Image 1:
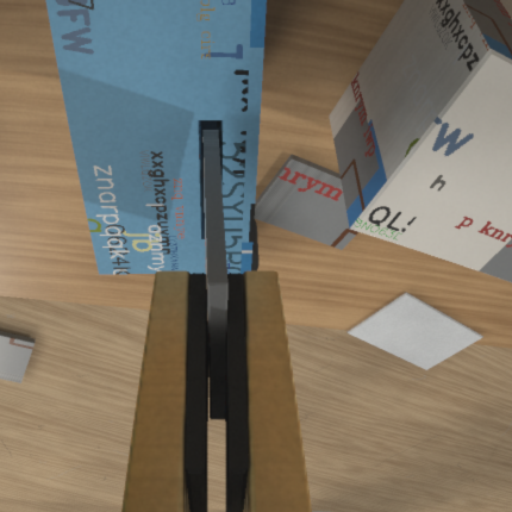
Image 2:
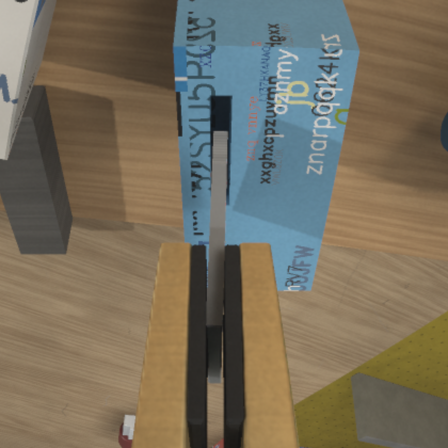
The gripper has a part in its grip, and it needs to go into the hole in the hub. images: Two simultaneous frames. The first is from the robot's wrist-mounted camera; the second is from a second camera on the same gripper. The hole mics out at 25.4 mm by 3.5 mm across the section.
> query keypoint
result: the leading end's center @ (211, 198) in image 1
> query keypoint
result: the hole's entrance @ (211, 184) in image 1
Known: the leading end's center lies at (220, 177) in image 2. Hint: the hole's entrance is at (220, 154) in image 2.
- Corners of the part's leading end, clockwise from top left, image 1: (203, 129), (218, 129), (218, 258), (205, 258)
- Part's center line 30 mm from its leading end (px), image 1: (217, 347)
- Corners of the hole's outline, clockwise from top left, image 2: (209, 95), (232, 95), (229, 205), (210, 205)
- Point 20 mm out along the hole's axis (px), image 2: (221, 245)
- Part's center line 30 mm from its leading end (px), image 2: (214, 345)
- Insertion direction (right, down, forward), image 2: [0.00, -0.84, 0.55]
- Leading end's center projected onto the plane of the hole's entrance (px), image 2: (220, 159)
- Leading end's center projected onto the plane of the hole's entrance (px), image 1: (211, 178)

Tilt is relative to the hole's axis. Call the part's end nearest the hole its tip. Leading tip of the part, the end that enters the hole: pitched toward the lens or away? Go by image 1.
Away

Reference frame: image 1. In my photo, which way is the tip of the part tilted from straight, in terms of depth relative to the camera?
Away from the camera

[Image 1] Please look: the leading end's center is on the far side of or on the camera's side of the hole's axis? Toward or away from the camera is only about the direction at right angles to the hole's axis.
Camera's side

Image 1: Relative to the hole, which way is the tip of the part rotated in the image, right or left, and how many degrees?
Left, 1.6 degrees

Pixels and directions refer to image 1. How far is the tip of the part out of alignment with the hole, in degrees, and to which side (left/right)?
1.6 degrees, left
